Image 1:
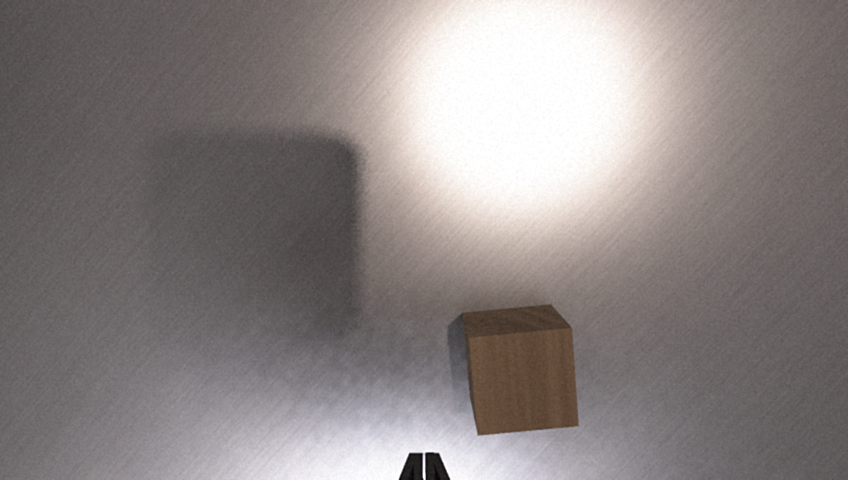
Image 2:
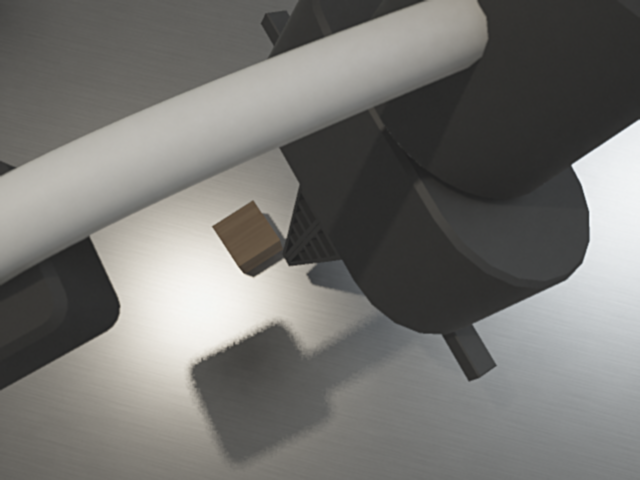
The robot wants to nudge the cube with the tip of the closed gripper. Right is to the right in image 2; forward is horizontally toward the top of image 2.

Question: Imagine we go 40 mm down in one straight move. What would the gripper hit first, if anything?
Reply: The table
